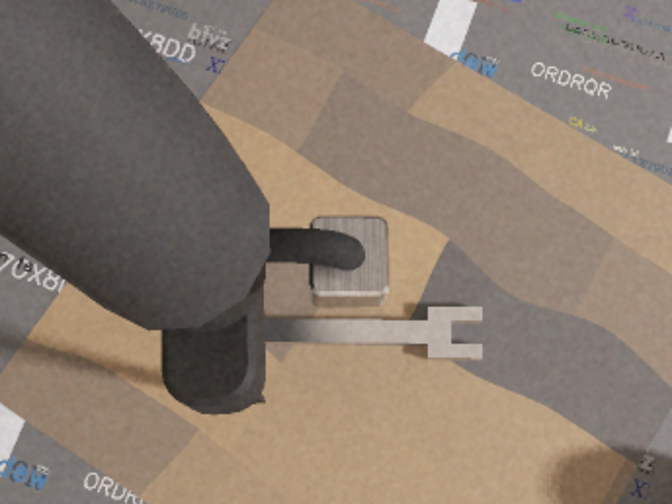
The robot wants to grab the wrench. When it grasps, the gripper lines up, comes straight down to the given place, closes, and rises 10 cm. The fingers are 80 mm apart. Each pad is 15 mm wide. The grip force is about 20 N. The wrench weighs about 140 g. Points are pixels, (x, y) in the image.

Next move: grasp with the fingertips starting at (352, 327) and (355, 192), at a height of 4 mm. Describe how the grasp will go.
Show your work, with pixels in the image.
Way in: a finger hits the wrench at (362, 330).
Answer: A finger hits the wrench on the way in.
